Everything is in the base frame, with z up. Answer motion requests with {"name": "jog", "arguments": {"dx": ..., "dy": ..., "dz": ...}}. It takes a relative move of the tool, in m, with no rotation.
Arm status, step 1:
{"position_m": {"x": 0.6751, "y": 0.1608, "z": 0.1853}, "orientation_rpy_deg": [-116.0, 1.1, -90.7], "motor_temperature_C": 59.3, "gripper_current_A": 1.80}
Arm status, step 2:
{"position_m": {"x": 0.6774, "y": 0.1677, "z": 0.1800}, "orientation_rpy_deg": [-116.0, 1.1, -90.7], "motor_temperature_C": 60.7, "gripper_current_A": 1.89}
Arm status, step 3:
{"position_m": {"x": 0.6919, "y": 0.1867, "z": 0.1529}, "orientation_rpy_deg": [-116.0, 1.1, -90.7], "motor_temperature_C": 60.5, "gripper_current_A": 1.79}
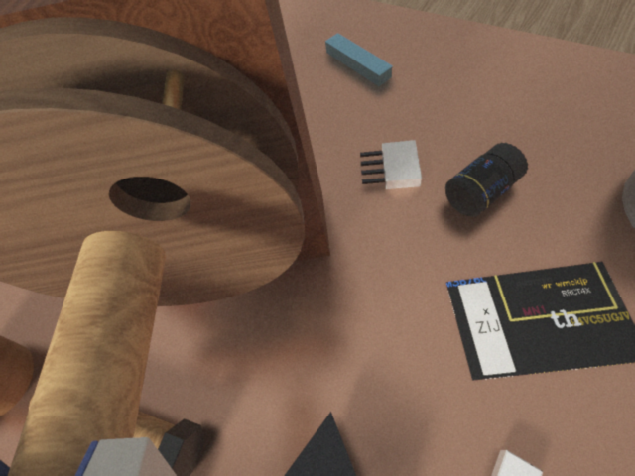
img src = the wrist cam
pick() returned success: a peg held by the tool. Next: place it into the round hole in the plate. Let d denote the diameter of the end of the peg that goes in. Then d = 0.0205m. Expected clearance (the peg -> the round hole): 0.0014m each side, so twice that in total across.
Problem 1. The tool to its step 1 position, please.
{"name": "jog", "arguments": {"dx": -0.0168, "dy": -0.0259, "dz": 0.0324}}
